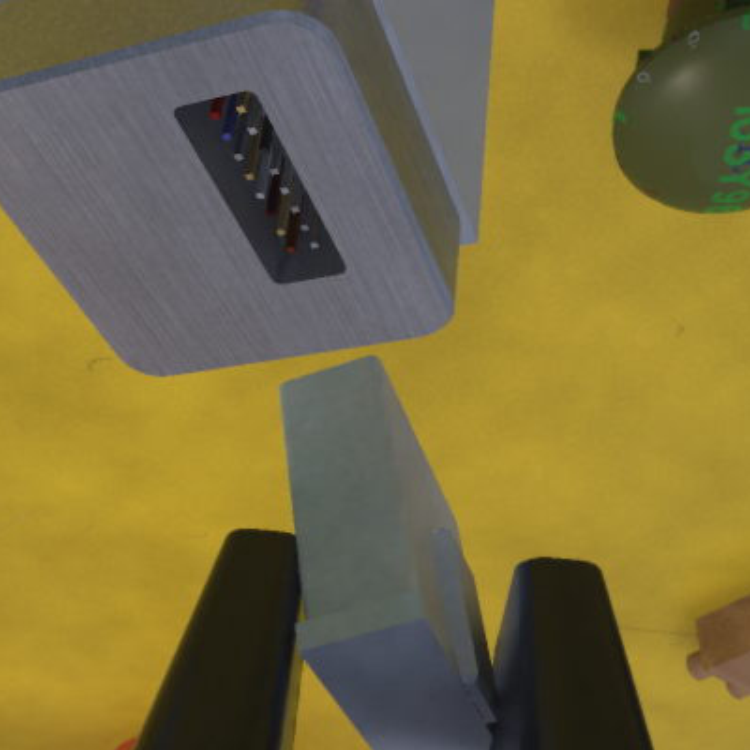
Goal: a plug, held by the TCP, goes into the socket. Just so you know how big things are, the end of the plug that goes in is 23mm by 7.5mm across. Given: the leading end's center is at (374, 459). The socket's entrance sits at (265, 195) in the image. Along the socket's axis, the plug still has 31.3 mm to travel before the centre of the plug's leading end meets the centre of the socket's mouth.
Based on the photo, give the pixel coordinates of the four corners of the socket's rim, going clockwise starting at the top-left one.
(169, 108), (253, 88), (349, 272), (275, 285)
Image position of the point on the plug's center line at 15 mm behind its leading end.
(401, 625)
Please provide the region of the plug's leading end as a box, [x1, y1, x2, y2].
[275, 349, 458, 549]
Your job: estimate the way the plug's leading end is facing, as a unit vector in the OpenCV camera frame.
[-0.10, -0.81, 0.58]
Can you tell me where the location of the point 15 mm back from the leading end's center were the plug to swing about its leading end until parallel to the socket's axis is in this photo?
(355, 635)
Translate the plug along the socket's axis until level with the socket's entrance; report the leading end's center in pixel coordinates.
(406, 163)
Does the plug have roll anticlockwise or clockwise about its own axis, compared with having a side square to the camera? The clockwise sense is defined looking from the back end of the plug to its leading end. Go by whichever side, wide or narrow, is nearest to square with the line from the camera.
anticlockwise
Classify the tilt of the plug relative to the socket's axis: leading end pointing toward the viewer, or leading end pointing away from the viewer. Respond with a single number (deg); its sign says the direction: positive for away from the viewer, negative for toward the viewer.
+6
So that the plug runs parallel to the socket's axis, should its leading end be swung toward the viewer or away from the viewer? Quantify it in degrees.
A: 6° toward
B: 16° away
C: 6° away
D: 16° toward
A
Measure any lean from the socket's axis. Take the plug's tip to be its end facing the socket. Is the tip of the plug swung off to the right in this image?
No.
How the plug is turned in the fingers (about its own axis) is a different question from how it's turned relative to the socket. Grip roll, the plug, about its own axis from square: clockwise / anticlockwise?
anticlockwise
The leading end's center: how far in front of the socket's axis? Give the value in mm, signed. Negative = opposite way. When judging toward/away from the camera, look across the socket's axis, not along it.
+7
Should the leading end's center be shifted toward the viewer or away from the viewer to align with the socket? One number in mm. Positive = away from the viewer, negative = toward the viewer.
+7
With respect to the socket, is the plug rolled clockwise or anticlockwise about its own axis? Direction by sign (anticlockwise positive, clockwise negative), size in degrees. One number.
-2
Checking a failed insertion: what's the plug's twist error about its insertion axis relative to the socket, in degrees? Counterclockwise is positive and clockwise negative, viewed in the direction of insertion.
-2°
